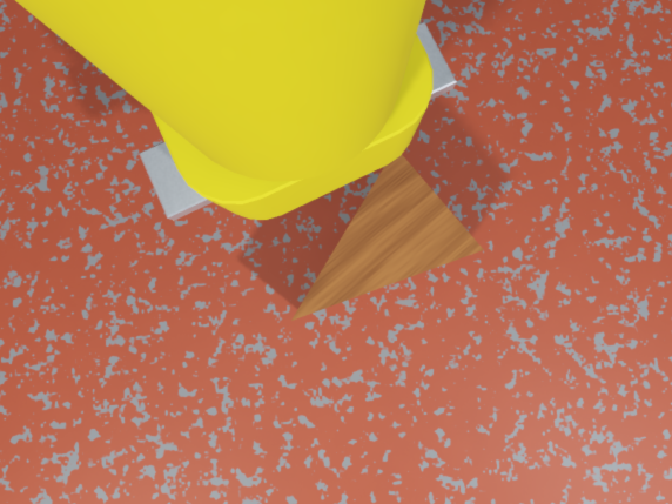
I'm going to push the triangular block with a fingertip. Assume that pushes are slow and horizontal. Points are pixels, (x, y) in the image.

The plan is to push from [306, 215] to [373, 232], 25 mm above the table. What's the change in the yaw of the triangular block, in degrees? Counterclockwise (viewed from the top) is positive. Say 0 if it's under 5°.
0
